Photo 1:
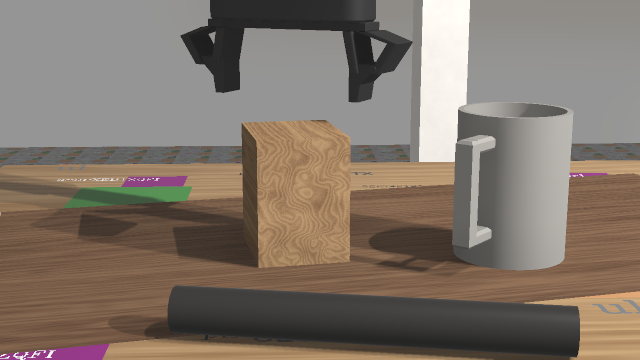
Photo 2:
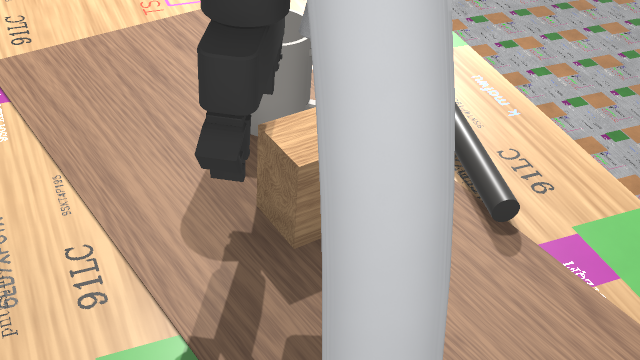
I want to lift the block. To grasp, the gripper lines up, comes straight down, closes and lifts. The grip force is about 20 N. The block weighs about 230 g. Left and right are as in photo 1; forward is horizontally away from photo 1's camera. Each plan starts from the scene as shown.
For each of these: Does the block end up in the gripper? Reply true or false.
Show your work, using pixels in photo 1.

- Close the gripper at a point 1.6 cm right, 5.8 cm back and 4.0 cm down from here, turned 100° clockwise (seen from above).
Open fingertips: (261, 178) and (358, 153)
Their height above the table: 5.8 cm
Way in: a finger hits the block at (254, 139).
Answer: false

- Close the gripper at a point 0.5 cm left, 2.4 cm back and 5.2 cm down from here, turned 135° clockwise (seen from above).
Open fingertips: (211, 176) and (352, 167)
Their height above the table: 4.6 cm
Way in: clear.
The fingers overlap it by 3.7 cm from their tips.
Width at the pads: 6.3 cm
Once gripped, the pads press on it about 10° from head-on.
Weight: about 230 g
Center of mass: (293, 189), 3.5 cm horizontally from the middle of where it's gripped
The pads can hold that.
Answer: true

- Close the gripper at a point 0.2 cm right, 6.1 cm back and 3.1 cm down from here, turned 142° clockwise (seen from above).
Open fingertips: (214, 155) and (367, 151)
Their height above the table: 6.7 cm
Way in: clear.
The fingers overlap it by 1.6 cm from their tips.
Width at the pads: 6.0 cm
Once gripped, the pads press on it head-on.
Weight: about 230 g
Center of mass: (293, 189), 0.1 cm horizontally from the middle of where it's gripped
The pads can hold that.
Answer: true

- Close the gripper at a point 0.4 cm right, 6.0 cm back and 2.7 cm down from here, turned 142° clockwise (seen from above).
Open fingertips: (217, 149) and (370, 145)
Their height above the table: 7.0 cm
Way in: clear.
The fingers overlap it by 1.2 cm from their tips.
Width at the pads: 6.0 cm
Once gripped, the pads press on it head-on.
Weight: about 230 g
Center of mass: (293, 189), 0.1 cm horizontally from the middle of where it's gripped
The pads can hold that.
Answer: true

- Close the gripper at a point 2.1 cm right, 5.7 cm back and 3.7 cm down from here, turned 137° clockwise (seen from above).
Open fingertips: (244, 164) and (392, 157)
Their height above the table: 6.1 cm
Way in: clear.
The fingers overlap it by 2.2 cm from their tips.
Width at the pads: 6.0 cm
Once gripped, the pads press on it head-on.
Weight: about 230 g
Center of mass: (293, 189), 0.1 cm horizontally from the middle of where it's gripped
The pads can hold that.
Answer: true

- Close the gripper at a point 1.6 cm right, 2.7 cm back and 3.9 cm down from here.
Open fingertips: (251, 148) and (379, 162)
Their height above the table: 5.9 cm
Way in: clear.
The fingers overlap it by 2.4 cm from their tips.
They meet a corner or a slope.
That's too steep for friction to hold.
Answer: false
